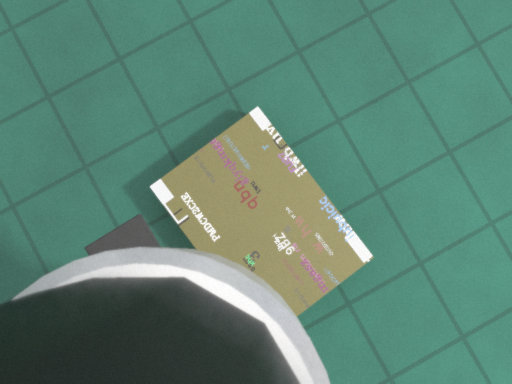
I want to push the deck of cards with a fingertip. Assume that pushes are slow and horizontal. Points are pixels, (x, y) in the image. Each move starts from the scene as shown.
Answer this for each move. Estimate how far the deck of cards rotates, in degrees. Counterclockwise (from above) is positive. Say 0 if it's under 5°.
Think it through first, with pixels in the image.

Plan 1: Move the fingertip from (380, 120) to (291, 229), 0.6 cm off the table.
Center of mass: (261, 222)
Looking along the push, its line passes 1.2 cm left of the center of mass.
Pushing on the left turns it clockwise.
Answer: -10

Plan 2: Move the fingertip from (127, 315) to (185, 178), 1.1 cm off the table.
Center of mass: (261, 222)
Looking along the push, its line passes 3.8 cm left of the center of mass.
Pushing on the left turns it clockwise.
Answer: -23

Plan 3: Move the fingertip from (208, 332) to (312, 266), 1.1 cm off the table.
Center of mass: (261, 222)
Looking along the push, its line passes 2.8 cm right of the center of mass.
Pushing on the right turns it counterclockwise.
Answer: 38

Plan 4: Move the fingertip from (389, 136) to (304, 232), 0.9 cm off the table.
Center of mass: (261, 222)
Looking along the push, its line passes 1.7 cm left of the center of mass.
Pushing on the left turns it clockwise.
Answer: -14
